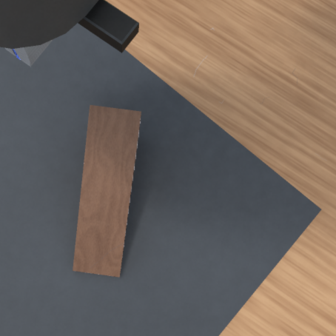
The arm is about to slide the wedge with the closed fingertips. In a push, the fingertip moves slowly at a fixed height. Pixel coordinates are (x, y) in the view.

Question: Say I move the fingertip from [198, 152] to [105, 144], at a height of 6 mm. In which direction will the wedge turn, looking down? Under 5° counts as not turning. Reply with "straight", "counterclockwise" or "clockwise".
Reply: counterclockwise
